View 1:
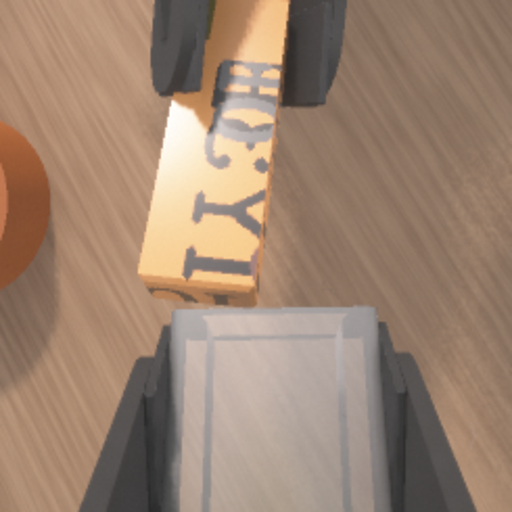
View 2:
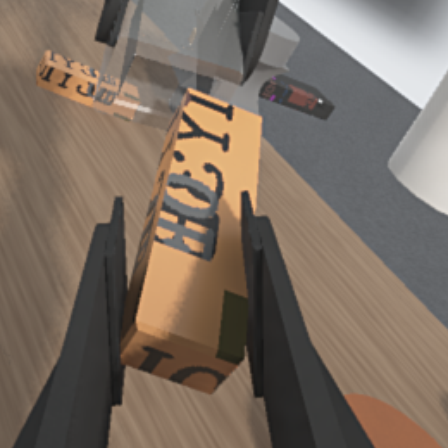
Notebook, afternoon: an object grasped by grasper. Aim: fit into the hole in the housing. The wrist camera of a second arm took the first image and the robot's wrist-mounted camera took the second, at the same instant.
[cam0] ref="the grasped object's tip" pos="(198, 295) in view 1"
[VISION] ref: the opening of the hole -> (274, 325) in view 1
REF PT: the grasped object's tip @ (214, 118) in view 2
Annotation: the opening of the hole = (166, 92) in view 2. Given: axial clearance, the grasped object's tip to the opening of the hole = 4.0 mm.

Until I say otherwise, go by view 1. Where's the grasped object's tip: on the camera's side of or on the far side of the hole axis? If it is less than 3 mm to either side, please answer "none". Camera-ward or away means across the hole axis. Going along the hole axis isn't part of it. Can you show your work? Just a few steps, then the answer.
View 1: tip at (198, 295), hole at (274, 325)
View 2: tip at (214, 118), hole at (166, 92)
Let g be the gap along the axis, d the offset away from view 1's camera, and s the offset to the right in view 1
s ≈ -10.2 mm
In view 1 it looks 4.0 mm out along the axis: 0.98 g - 0.19 d - 0.01 s = 4.0
In view 2 it looks 4.3 mm out along the axis: 0.69 g + 0.71 d - 0.16 s = 4.3
Solving: g = 4.0 mm, d = -0.1 mm
So: none
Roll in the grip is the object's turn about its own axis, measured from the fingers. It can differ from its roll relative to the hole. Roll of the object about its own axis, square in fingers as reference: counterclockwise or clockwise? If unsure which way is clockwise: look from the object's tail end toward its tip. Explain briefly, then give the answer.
Across its tip, its midline runs from (148, 289) to (249, 300)
Square in the fingers, that would run from (149, 285) to (246, 304)
So it's rolled about 22° clockwise
So: Clockwise
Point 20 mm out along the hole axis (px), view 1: (272, 185)
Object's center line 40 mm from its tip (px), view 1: (238, 46)
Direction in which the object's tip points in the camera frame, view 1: [-0.11, 0.87, -0.48]
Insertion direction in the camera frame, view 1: [0.01, 0.88, -0.48]
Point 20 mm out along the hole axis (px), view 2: (158, 173)
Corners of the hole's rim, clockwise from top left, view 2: (134, 57), (217, 82), (195, 123), (116, 101)
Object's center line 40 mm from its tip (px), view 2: (183, 315)
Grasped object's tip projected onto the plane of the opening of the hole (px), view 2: (214, 103)
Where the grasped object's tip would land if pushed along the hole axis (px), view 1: (197, 325)
